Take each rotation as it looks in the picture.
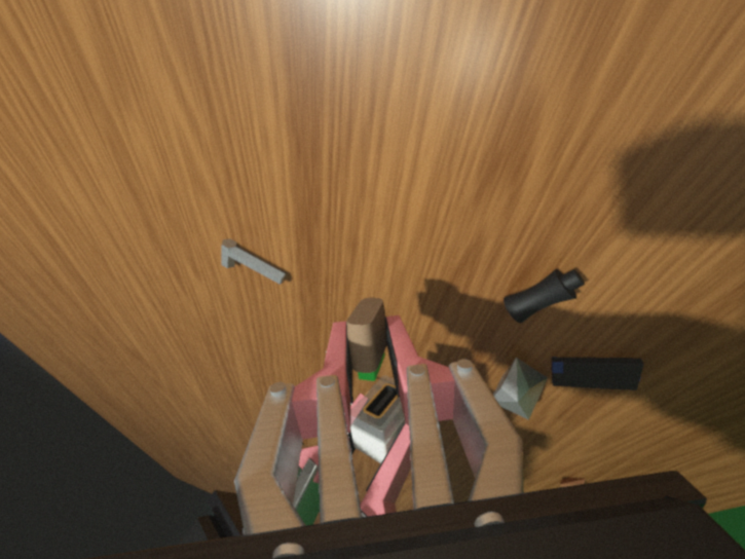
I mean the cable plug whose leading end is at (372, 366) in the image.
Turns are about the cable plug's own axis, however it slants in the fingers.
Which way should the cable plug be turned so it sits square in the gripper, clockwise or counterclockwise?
counterclockwise

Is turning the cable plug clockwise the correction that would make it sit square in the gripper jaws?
no
